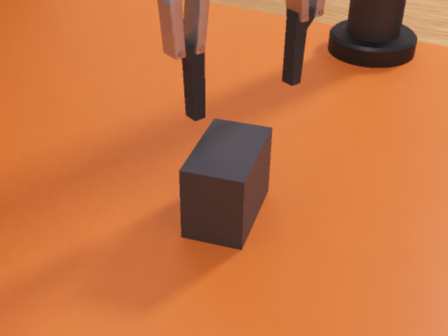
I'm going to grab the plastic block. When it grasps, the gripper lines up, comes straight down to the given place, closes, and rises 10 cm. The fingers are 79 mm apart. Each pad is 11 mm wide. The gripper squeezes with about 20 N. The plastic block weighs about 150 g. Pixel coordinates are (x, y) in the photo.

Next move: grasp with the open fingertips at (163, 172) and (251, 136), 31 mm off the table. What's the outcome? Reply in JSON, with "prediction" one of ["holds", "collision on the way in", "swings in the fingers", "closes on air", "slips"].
{"prediction": "slips"}
